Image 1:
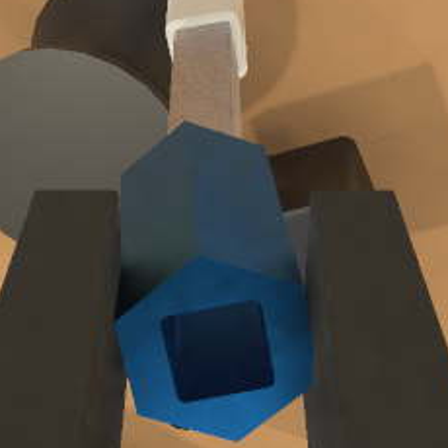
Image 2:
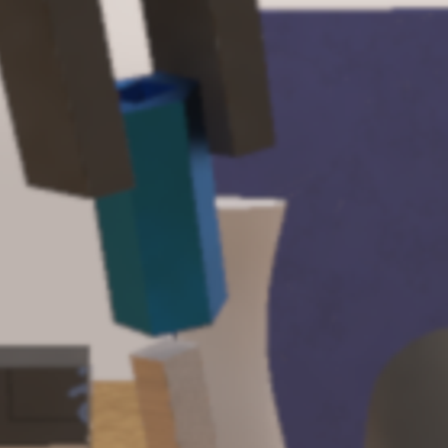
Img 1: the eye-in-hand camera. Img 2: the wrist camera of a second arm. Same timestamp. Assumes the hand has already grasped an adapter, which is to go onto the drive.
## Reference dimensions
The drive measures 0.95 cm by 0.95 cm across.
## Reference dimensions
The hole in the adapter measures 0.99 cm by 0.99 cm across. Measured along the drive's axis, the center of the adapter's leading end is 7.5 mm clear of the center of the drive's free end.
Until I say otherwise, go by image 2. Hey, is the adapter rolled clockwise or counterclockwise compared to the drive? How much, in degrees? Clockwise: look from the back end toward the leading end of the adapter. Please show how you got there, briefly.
Across its leading end, its midline runs from x=132, y=332 to x=208, y=292
Matched to the drive, that would run from x=132, y=332 to x=208, y=292
So it's rolled about 0°
Answer: 0 degrees
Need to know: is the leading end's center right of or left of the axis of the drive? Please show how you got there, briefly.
Leading end at x=170, y=312, drive at x=164, y=349
Gap along the axis ≈ 7.5 mm
Pushed straight on, it lands at x=178, y=351
Its miss has a component of 13.3 px right
Scale that way ≈ 5.58 px/mm
Offset = 13.3 / 5.58 = 2.4 mm
Answer: Right
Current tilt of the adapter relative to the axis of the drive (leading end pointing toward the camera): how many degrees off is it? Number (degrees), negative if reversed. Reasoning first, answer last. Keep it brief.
If it were straight, the adapter would be seen about 74° from end-on
It's seen about 64° from end-on
Its back end leans 74 - 64 = 10° toward the camera, so its leading end points away from the camera
Answer: -10
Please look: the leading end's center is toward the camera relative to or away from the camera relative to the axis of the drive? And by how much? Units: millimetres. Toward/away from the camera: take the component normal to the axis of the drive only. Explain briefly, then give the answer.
Image 2: leading end at x=170, y=312, drive at x=164, y=349
Image 1: leading end at x=200, y=198, drive at x=205, y=194
Let g be the gap along the axis, d the offset away from image 2's camera, and s the offset to the right in image 2
s ≈ 2.4 mm
In image 2 it looks 6.3 mm out along the axis: 0.96 g + 0.29 d = 6.3
In image 1 it looks 0.5 mm out along the axis: 0.51 g + 0.76 d - 0.4 s = 0.5
Solving: g = 7.5 mm, d = -3.1 mm
Answer: Toward, 3.1 mm
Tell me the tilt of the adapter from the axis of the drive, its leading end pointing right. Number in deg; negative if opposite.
-2
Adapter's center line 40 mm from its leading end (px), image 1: x=217, y=346
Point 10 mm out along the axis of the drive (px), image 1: x=205, y=234
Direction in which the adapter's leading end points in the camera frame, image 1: [-0.05, -0.45, 0.89]
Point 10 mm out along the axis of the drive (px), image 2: x=154, y=296
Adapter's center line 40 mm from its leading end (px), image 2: x=140, y=98
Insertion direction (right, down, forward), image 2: [0.18, 0.97, 0.19]
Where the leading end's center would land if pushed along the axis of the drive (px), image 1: x=200, y=169
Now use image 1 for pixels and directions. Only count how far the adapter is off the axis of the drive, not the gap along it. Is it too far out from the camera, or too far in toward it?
Too far in toward the camera, 3.9 mm.
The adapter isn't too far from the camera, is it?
No, it isn't.
